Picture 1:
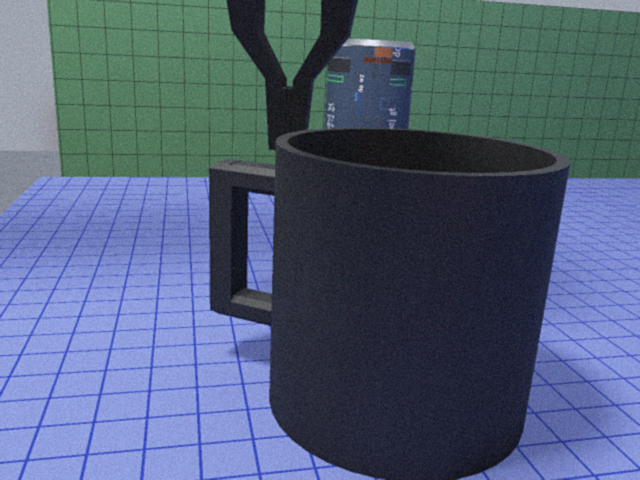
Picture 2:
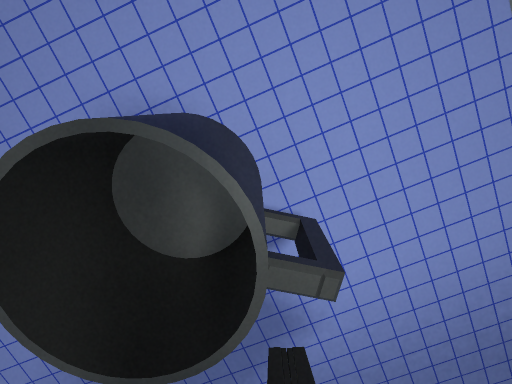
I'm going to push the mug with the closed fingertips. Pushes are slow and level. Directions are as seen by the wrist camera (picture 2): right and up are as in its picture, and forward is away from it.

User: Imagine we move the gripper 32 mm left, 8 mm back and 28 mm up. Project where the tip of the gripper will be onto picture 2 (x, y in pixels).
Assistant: [193, 287]

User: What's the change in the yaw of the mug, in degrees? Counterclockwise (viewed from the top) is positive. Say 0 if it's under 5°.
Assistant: 0

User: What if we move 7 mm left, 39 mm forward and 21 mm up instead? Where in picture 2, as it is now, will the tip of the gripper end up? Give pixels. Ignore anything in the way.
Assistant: [263, 271]

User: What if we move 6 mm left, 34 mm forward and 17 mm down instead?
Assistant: [267, 356]
